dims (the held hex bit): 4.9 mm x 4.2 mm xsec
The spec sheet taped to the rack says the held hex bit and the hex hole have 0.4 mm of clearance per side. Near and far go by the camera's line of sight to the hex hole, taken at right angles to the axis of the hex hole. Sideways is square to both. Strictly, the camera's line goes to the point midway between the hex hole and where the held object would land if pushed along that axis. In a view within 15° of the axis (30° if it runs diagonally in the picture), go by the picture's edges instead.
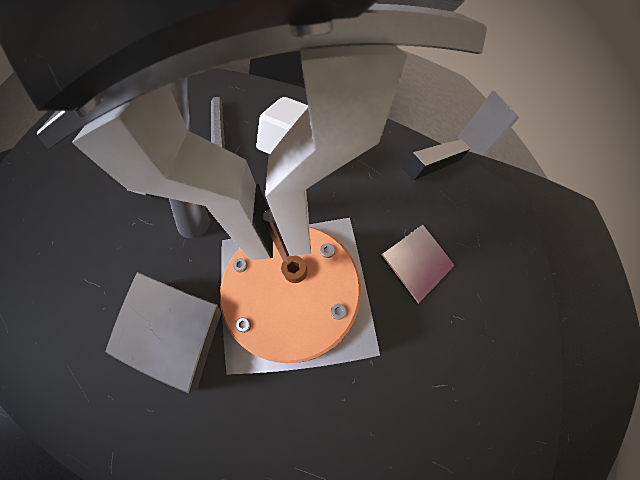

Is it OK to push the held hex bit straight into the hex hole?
No. Turn the held hex bit 4° anticlockwise, as seen from its tail end. Then push it straight in.
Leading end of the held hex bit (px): (288, 257)
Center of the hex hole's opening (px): (293, 267)
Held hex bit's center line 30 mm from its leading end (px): (271, 219)
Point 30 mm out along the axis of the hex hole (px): (277, 235)
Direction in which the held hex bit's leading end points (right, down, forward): [0.05, 0.42, 0.91]
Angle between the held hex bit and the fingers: 7°
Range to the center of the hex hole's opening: 11.1 cm
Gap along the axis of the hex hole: 11.2 mm
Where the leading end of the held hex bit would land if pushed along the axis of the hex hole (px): (293, 267)
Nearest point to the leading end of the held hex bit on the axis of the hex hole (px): (288, 257)
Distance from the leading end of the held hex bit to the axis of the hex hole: 0.1 mm
